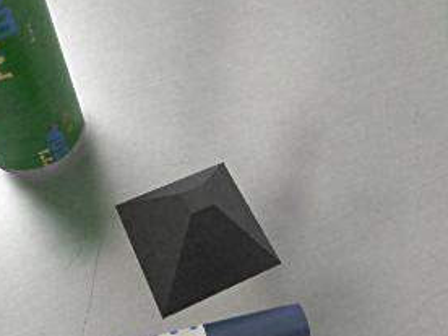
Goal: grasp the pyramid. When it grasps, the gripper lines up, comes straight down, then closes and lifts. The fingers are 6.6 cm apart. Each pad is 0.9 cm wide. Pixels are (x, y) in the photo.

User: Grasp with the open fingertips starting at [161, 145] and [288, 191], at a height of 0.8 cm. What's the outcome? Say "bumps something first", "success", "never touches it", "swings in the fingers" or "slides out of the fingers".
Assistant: slides out of the fingers
